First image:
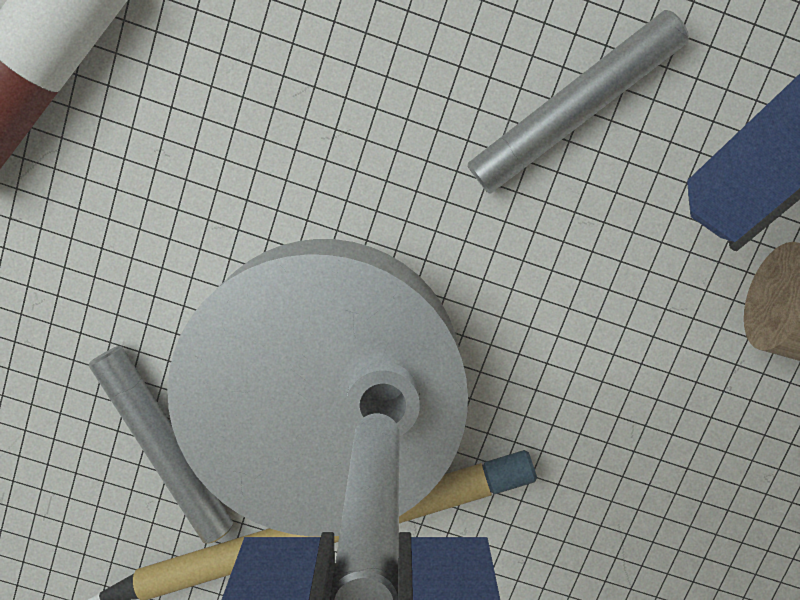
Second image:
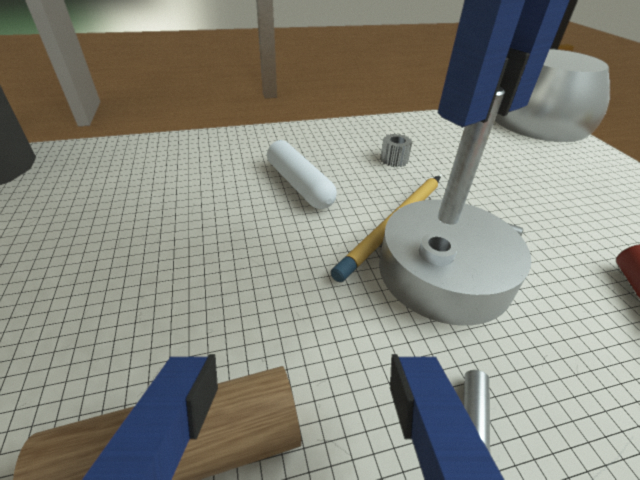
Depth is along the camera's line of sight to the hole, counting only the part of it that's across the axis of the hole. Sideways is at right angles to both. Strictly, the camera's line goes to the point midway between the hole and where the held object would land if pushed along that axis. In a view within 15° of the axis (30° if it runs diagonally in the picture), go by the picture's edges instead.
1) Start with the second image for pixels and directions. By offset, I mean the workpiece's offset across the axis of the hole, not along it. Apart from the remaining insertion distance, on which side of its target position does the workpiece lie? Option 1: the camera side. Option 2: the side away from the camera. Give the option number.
2

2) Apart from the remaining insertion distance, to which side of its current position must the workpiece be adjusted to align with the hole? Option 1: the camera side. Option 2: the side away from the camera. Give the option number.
1

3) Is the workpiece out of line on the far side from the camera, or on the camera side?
On the far side from the camera, 1.1 mm.
